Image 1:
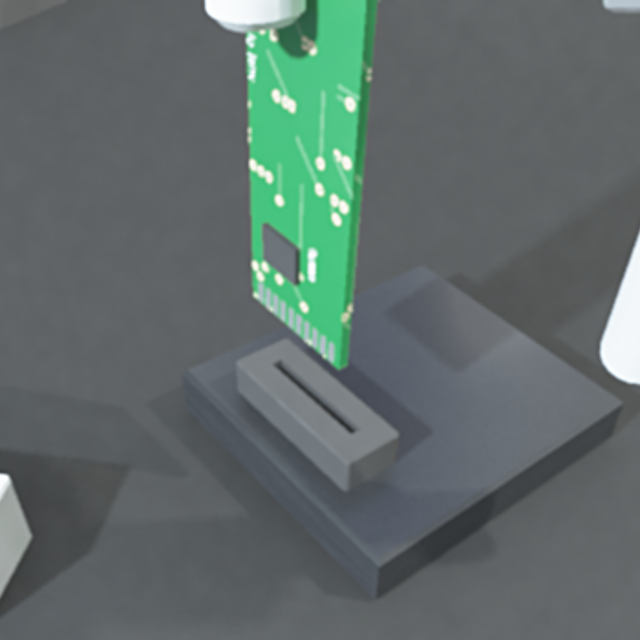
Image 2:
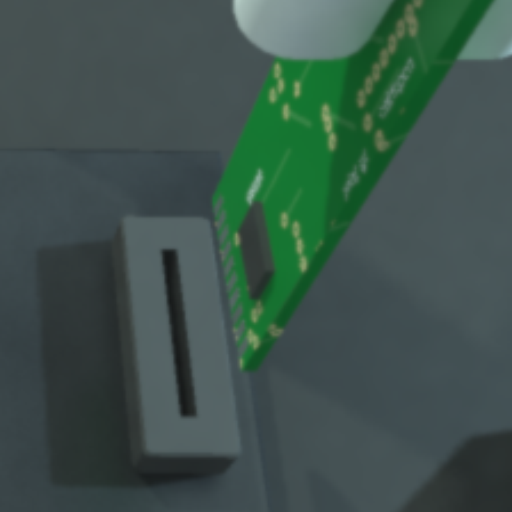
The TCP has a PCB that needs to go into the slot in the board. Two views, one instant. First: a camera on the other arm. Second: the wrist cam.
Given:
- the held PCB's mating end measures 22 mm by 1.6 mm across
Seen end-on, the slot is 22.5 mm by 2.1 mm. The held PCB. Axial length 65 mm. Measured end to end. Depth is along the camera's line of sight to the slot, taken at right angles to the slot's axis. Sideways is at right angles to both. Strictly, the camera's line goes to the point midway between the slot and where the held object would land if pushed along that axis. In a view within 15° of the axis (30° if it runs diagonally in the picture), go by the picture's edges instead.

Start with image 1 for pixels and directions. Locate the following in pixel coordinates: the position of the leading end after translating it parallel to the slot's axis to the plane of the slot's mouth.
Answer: (299,400)
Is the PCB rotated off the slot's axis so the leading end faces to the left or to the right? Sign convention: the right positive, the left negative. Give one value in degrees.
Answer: -2
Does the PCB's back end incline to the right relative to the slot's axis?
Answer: Yes
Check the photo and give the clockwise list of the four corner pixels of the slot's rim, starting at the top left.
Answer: (271,364), (281,359), (360,429), (351,434)
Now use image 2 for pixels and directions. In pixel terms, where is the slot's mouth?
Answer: (178,329)
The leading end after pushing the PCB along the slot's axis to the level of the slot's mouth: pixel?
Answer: (202,334)
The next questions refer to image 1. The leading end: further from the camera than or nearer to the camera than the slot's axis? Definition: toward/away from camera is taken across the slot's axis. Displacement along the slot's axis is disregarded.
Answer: Nearer
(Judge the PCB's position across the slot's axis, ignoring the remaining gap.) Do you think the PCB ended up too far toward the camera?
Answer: Yes
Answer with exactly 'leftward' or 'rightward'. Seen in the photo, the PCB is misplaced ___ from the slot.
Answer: leftward
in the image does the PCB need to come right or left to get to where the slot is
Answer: right
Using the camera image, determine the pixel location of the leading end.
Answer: (298,330)
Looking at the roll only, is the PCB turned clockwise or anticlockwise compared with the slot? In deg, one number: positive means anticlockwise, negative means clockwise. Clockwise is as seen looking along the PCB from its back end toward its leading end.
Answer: 1
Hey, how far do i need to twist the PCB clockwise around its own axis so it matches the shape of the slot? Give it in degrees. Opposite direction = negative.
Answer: 1
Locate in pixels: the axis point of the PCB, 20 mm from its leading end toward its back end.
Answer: (301,221)
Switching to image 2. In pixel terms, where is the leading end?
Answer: (232,283)
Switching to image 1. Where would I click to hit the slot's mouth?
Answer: (314,395)
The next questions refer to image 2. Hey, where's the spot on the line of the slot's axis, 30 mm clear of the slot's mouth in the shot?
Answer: (240,218)
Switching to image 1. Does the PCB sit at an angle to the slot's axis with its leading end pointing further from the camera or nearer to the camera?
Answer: Further
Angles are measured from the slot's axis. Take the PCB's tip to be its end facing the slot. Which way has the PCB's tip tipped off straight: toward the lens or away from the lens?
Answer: Away from the lens, by 2°.
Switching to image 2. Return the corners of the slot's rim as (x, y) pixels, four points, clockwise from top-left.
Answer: (161,248), (176,248), (197,416), (180,416)
